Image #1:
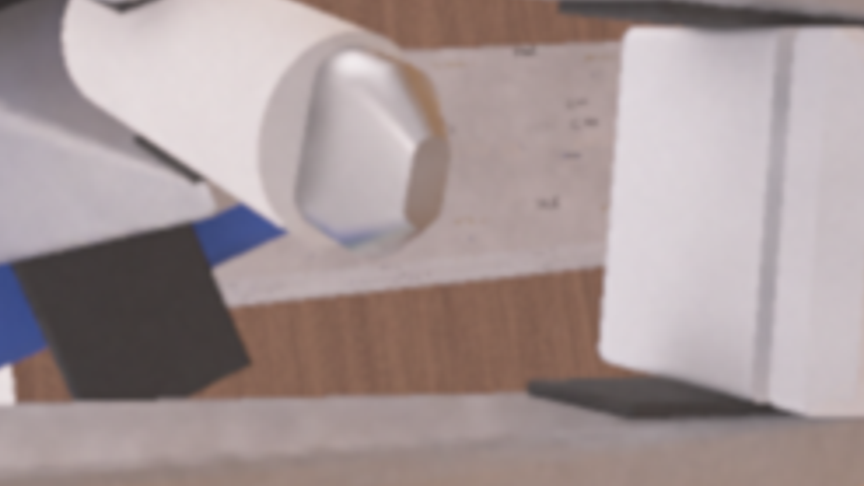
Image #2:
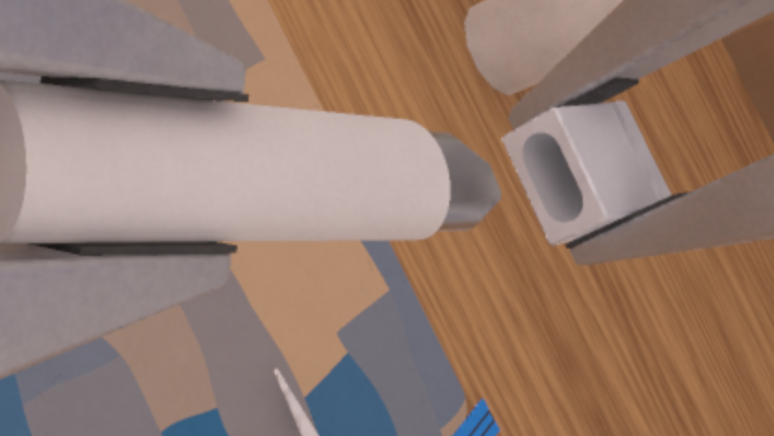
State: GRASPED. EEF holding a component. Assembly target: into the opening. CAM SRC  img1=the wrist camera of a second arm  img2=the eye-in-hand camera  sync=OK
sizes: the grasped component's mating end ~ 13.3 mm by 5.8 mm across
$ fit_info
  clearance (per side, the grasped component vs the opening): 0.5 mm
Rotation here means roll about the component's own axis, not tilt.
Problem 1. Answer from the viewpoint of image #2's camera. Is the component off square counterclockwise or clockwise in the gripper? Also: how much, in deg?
Counterclockwise, 31.3°
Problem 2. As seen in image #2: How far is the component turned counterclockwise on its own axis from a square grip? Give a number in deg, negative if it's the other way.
31.3
